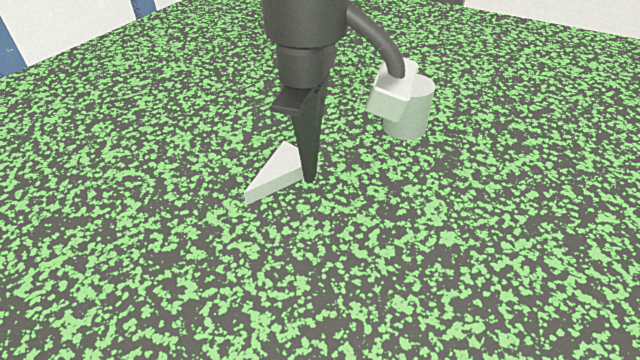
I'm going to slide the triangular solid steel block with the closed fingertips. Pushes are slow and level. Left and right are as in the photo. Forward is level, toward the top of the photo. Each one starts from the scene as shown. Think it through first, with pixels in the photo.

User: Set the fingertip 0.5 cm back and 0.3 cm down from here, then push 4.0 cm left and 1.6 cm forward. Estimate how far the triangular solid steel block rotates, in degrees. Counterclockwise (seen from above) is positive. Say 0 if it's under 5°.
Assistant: Center of mass: [283, 169]
Path: [310, 185] to [272, 174]
Looking along the push, its line passes 1.0 cm left of the center of mass.
Pushing on the left turns it clockwise.
Answer: -22

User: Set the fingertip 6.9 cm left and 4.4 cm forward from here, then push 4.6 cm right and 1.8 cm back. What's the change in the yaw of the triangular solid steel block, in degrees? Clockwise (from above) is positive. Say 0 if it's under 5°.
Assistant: Center of mass: [283, 169]
Path: [247, 152] to [288, 163]
Looking along the push, its line passes 0.9 cm left of the center of mass.
Pushing on the left turns it clockwise.
Answer: 17

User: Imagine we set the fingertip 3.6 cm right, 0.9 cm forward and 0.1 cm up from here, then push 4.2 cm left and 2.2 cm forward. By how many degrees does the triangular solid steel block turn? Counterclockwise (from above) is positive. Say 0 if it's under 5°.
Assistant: Center of mass: [283, 169]
Path: [346, 172] to [305, 159]
Looking along the push, its line passes 2.2 cm right of the center of mass.
Pushing on the right turns it counterclockwise.
Answer: 17

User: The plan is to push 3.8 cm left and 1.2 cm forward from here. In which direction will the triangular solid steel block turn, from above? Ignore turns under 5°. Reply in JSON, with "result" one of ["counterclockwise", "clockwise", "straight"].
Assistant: Center of mass: [283, 169]
Path: [310, 179] to [273, 172]
Looking along the push, its line passes 0.8 cm left of the center of mass.
Pushing on the left turns it clockwise.
Answer: {"result": "clockwise"}
